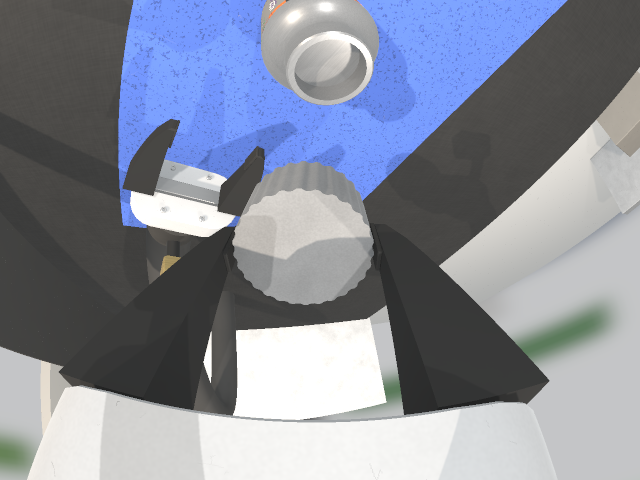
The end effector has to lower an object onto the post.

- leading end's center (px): (305, 217)
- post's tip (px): (331, 71)
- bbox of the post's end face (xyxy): [288, 33, 372, 104]
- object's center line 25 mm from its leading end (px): (303, 249)
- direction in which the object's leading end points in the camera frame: [0.00, -0.55, 0.84]
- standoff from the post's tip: 69.1 mm
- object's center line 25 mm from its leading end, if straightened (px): (313, 268)
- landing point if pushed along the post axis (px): (291, 119)
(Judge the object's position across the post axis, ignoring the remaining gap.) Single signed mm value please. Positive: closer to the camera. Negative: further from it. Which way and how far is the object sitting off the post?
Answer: -26.7
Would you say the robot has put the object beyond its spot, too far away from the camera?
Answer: Yes
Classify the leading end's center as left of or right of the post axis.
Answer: left
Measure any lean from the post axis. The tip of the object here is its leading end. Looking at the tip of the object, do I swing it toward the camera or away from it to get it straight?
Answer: Toward
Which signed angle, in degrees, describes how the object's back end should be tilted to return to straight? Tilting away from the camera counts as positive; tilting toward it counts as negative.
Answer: +29.6°
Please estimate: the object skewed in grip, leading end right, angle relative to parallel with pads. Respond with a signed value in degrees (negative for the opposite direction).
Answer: 0.0
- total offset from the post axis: 38.5 mm
